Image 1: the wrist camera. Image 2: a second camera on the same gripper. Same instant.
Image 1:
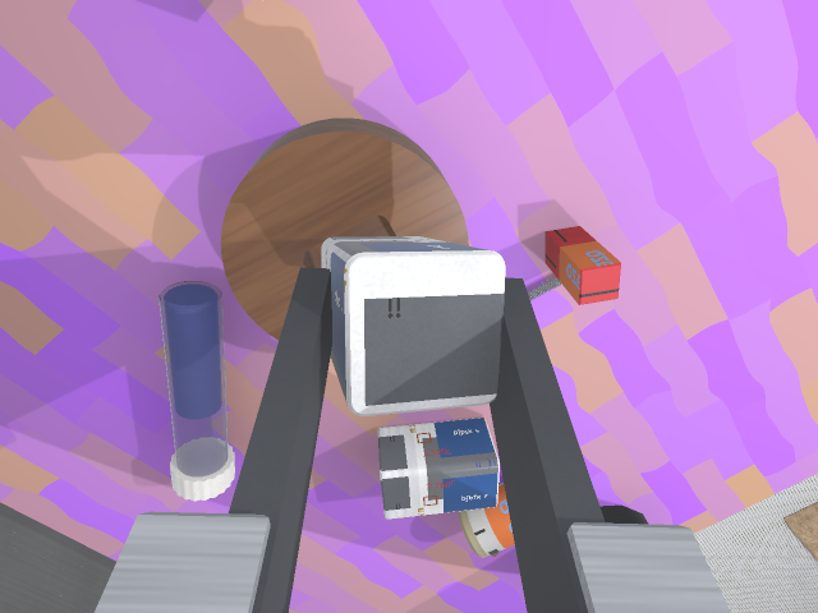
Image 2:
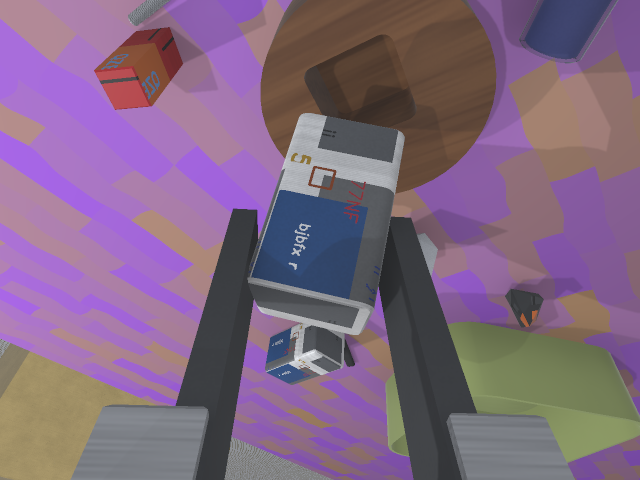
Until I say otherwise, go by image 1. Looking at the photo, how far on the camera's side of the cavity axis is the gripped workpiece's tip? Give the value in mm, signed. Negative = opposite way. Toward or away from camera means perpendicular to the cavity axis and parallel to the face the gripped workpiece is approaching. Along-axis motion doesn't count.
7.2
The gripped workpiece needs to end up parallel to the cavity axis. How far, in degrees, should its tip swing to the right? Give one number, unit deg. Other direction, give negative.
9
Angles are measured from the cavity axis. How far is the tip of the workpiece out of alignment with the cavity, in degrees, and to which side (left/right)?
9 degrees, left
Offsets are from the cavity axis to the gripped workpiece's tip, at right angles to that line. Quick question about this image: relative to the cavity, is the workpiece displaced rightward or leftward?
It's displaced rightward.
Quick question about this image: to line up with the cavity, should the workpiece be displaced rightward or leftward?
It should be displaced leftward.
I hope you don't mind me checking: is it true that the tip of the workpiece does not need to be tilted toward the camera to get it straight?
No
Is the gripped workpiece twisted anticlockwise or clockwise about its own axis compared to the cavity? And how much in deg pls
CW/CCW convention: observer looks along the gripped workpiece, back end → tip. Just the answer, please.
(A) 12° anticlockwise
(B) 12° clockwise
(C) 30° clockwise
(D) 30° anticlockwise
C
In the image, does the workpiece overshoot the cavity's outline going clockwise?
Yes.
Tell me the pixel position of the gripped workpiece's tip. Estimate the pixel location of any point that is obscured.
[376, 290]
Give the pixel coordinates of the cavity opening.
[363, 271]
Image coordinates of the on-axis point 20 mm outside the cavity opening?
[364, 296]
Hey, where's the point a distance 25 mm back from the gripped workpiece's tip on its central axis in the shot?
[393, 305]
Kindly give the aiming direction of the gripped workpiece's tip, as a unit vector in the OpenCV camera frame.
[-0.25, -0.19, 0.95]
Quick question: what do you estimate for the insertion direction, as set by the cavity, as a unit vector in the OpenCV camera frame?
[-0.09, -0.49, 0.87]
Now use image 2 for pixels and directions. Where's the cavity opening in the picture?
[361, 94]
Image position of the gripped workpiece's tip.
[348, 153]
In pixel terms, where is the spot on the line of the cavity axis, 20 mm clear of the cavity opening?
[361, 121]
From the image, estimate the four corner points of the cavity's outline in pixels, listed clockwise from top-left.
[300, 72], [389, 29], [419, 115], [339, 146]
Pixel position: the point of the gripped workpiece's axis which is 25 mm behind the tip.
[333, 213]
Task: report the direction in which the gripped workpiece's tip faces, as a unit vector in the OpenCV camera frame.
[0.23, -0.88, 0.42]
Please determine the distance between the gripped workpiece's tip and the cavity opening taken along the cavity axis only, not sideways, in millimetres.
29.7 mm
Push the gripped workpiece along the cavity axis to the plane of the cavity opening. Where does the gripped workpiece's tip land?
[349, 111]
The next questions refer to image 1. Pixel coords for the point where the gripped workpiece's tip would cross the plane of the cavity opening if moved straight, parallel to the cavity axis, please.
[373, 254]
